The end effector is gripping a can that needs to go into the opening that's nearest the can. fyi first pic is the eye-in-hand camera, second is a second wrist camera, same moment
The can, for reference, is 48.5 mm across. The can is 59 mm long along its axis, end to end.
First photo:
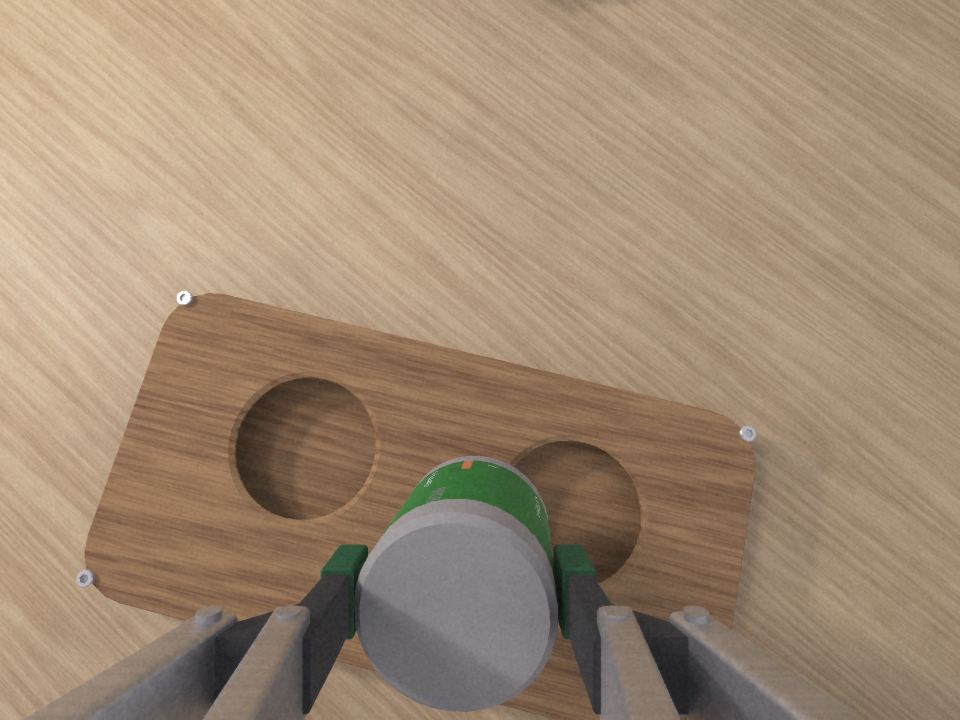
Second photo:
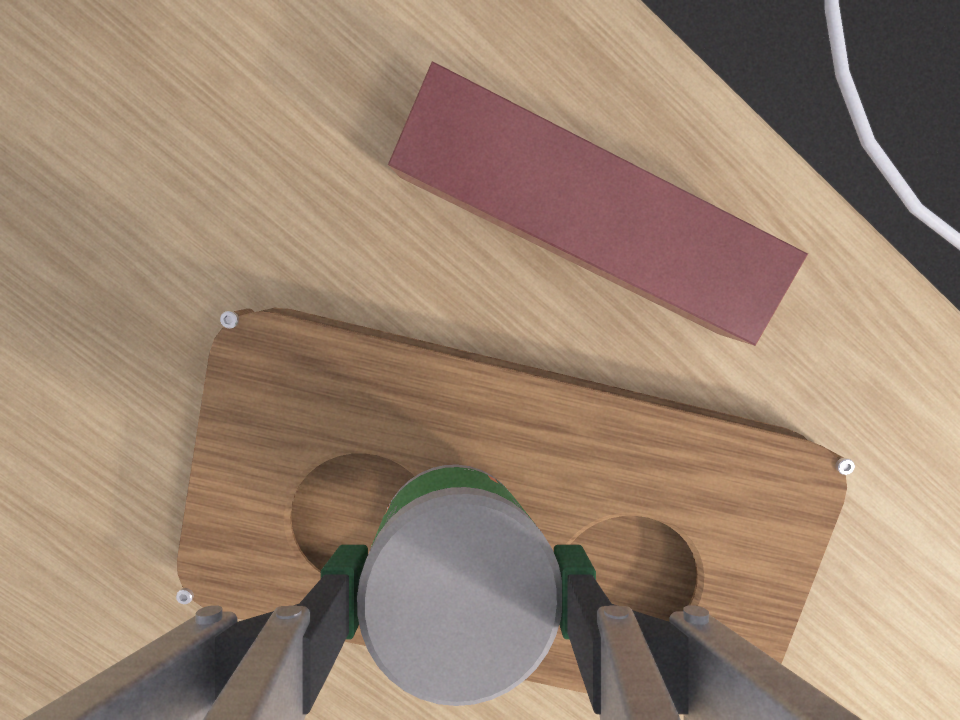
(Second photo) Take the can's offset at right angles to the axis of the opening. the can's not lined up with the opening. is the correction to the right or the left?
to the left
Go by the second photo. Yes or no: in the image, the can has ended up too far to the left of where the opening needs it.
No
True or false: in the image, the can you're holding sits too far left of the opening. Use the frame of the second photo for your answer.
False
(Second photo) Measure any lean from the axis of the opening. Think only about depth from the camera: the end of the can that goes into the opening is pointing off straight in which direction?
Away from the camera
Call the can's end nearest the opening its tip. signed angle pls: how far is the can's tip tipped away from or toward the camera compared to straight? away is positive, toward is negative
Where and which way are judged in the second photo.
+15°
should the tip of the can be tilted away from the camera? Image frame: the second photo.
no
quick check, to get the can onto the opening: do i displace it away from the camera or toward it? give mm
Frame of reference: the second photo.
away from the camera, 11.5 mm
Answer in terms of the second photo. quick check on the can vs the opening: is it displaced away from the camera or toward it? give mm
toward the camera, 11.5 mm
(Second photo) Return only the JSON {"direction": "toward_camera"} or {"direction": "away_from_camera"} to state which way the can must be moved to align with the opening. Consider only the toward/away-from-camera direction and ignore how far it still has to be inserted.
{"direction": "away_from_camera"}
